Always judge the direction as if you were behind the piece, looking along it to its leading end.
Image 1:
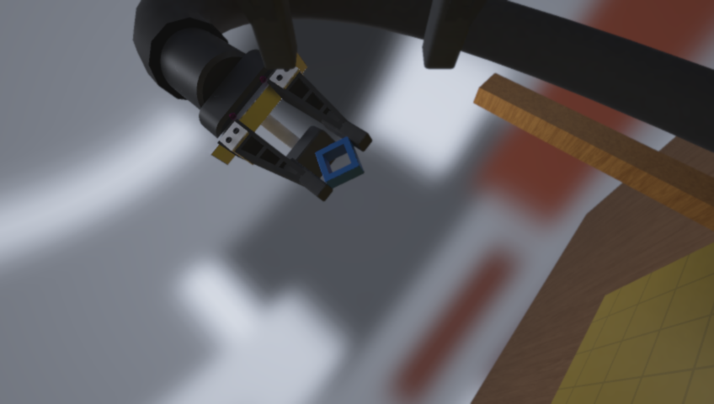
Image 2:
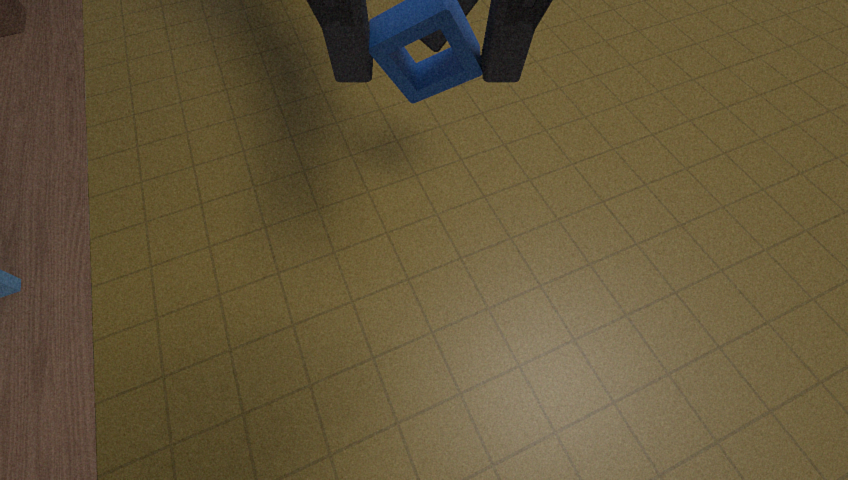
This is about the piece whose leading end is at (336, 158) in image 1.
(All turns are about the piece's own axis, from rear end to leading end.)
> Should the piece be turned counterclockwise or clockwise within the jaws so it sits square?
Clockwise
